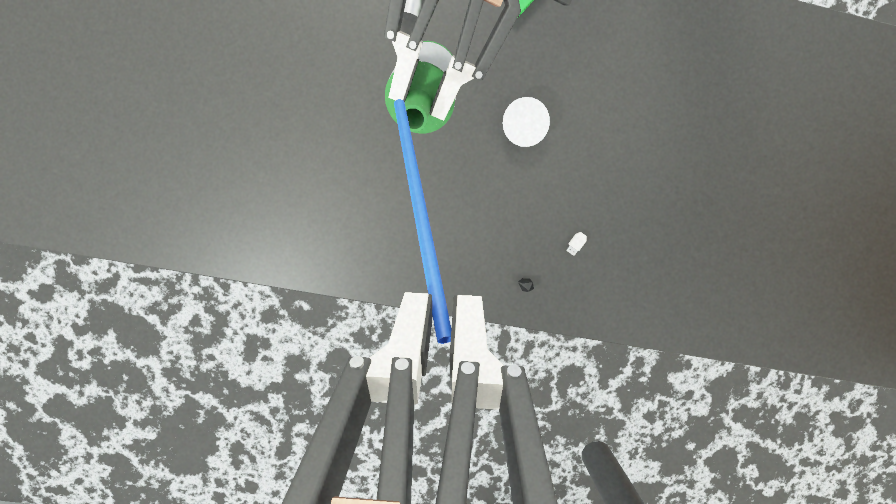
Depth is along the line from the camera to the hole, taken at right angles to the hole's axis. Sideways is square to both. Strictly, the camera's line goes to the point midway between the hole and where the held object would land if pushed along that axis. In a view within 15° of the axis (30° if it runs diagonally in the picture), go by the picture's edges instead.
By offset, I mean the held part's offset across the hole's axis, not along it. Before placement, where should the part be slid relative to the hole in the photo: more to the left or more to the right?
It should be slid more to the right.
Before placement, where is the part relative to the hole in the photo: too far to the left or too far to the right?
It's too far to the left.
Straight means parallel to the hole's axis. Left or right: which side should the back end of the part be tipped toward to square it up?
Left
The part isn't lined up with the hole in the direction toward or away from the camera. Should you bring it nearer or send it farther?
Farther
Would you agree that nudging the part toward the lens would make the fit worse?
Yes
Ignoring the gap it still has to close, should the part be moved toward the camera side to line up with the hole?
No
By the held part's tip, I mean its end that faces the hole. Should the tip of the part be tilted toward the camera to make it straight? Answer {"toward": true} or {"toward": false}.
{"toward": false}
